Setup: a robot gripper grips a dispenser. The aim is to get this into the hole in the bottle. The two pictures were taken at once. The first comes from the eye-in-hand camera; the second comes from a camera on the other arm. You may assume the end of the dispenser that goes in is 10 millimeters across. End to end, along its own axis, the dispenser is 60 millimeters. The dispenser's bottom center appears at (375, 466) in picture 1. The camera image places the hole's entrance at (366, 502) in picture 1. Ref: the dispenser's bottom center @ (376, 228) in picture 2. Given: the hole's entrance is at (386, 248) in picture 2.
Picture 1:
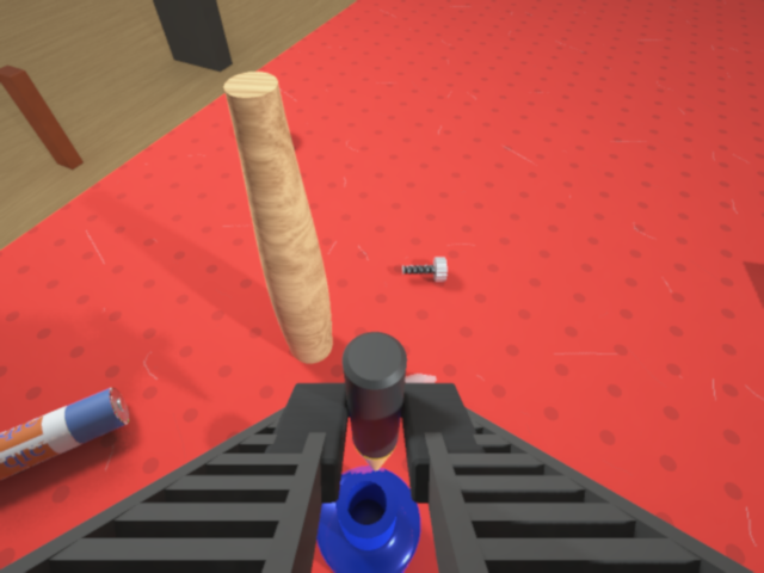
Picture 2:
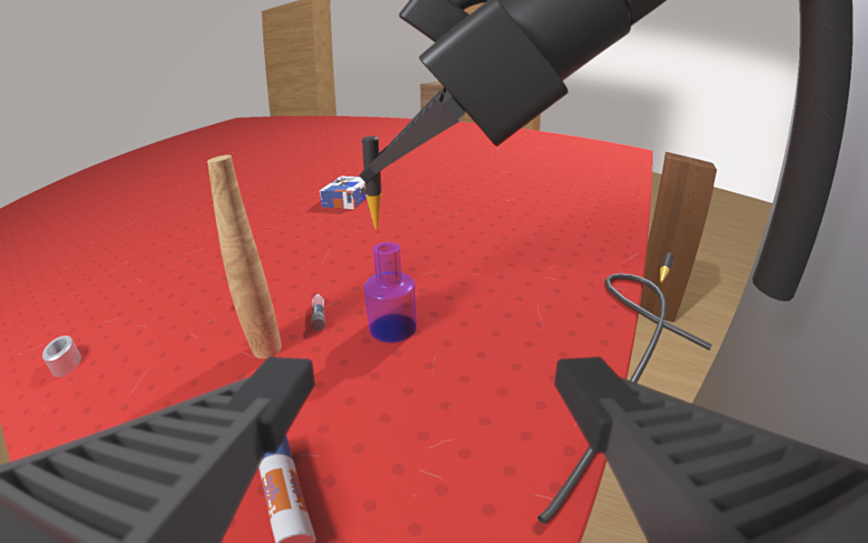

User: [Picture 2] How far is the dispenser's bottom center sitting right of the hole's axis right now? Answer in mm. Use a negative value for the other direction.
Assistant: -5
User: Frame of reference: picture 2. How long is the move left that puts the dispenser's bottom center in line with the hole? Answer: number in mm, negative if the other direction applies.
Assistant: -5
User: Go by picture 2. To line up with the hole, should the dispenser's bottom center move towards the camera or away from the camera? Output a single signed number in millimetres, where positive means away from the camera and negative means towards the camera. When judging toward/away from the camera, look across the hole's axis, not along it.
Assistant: -4
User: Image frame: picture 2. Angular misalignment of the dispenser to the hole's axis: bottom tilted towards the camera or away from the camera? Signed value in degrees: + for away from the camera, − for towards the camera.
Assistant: 0.2
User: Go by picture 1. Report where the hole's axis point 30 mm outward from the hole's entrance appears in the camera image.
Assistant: (364, 473)
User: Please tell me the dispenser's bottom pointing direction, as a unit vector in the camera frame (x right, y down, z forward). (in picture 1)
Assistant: [0.00, 0.62, 0.79]
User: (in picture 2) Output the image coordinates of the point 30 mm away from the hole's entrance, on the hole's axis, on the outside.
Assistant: (383, 205)
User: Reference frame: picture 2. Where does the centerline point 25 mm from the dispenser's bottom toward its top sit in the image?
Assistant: (373, 191)
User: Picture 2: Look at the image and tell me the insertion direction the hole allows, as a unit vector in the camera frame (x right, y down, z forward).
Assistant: [0.01, 0.86, 0.50]
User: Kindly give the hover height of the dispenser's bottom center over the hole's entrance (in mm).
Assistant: 13
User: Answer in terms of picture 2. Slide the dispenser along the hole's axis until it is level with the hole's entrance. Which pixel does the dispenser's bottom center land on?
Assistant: (377, 246)
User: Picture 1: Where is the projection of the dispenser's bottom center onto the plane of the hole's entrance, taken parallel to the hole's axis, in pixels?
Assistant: (375, 479)
